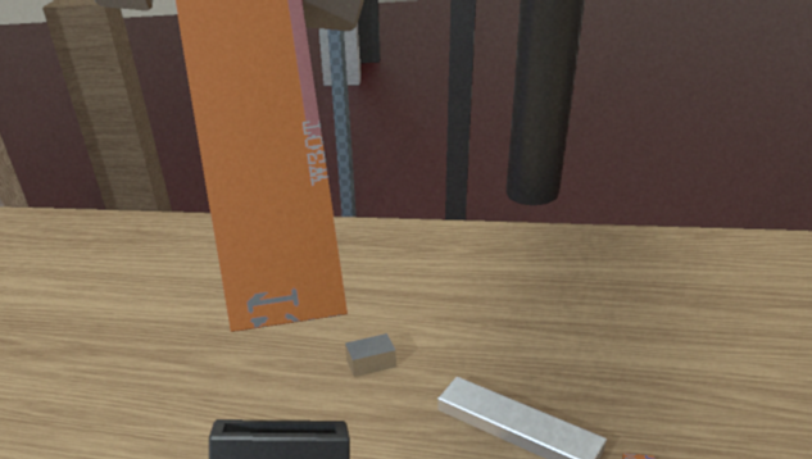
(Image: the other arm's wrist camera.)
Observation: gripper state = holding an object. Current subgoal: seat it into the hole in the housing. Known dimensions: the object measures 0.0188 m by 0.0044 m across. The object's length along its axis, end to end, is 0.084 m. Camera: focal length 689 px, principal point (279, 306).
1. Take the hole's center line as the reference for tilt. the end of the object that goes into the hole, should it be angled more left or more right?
left

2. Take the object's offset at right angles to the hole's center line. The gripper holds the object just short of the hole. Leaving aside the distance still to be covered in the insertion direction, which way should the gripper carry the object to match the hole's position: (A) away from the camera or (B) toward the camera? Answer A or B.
A

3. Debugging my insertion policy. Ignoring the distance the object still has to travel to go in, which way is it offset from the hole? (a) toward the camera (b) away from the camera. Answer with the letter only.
a

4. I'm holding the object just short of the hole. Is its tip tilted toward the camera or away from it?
Toward the camera.

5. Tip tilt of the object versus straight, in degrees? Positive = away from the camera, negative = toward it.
-4°

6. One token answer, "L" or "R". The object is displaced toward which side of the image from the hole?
R
